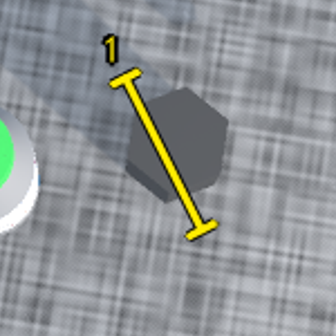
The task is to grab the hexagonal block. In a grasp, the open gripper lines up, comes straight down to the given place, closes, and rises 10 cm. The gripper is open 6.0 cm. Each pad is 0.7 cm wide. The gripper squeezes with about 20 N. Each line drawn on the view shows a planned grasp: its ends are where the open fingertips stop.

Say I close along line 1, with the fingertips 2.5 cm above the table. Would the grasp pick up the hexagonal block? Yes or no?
Yes
